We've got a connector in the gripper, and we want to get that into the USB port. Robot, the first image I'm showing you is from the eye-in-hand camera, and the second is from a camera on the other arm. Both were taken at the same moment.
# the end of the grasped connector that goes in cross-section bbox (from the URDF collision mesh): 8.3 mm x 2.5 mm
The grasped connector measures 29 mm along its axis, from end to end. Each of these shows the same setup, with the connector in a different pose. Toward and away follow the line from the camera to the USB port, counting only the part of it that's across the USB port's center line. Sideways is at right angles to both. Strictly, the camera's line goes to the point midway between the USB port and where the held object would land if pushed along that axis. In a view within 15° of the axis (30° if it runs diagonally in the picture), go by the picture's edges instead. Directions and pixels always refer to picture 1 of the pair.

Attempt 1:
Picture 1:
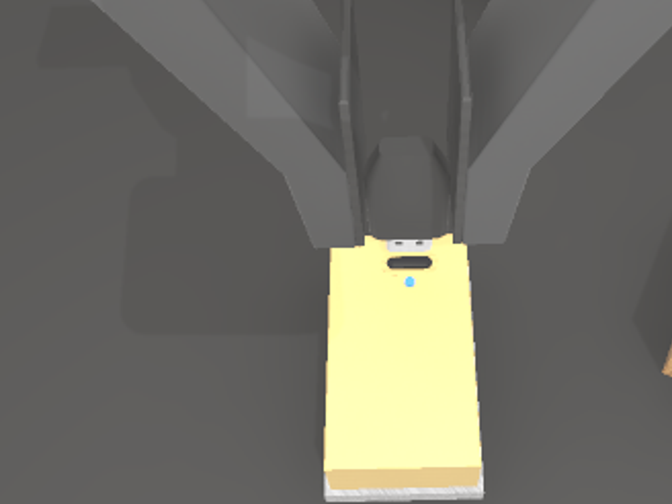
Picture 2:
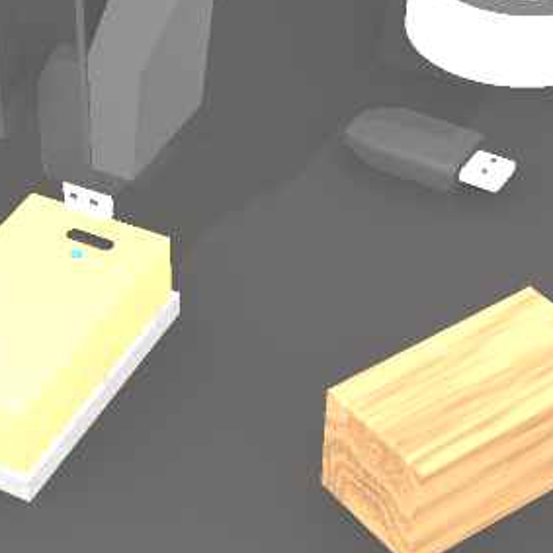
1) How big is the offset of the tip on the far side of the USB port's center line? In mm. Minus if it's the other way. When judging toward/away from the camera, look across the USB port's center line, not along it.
0
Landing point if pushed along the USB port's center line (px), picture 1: (409, 262)
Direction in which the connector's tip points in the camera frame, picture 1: [0.02, 0.52, 0.86]

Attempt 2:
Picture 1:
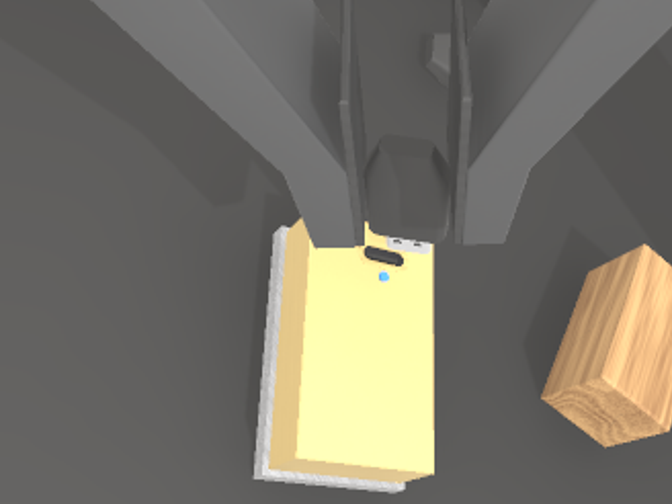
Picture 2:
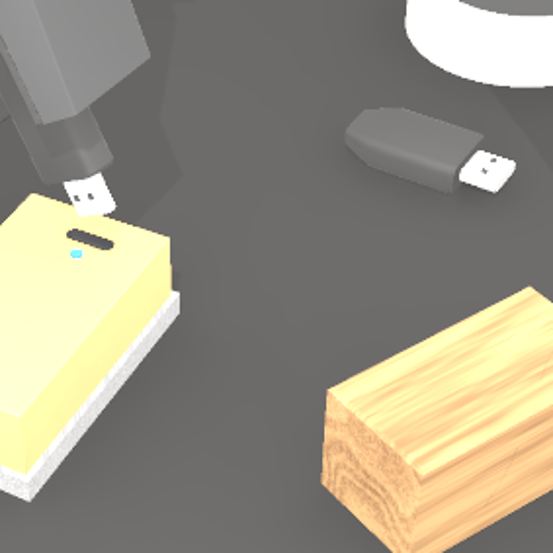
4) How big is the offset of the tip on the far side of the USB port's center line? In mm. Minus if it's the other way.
+1
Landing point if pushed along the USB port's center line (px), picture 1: (392, 258)
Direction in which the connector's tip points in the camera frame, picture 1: [0.02, 0.52, 0.86]
